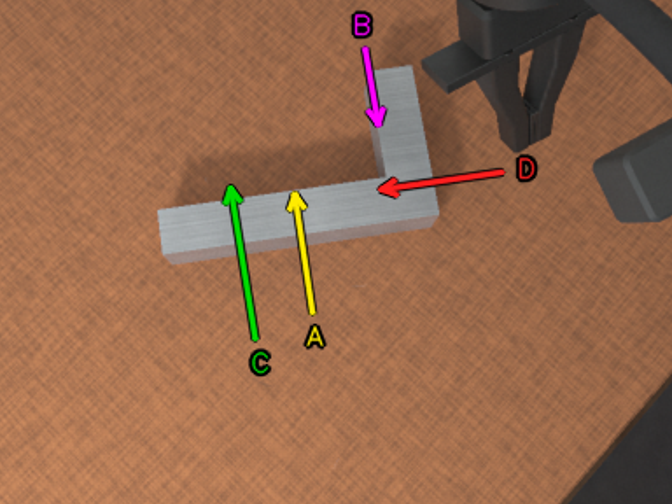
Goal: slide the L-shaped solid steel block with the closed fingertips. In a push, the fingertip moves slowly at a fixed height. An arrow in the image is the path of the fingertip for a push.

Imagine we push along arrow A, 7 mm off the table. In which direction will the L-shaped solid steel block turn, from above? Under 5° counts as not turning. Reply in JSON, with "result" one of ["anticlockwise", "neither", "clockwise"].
{"result": "clockwise"}
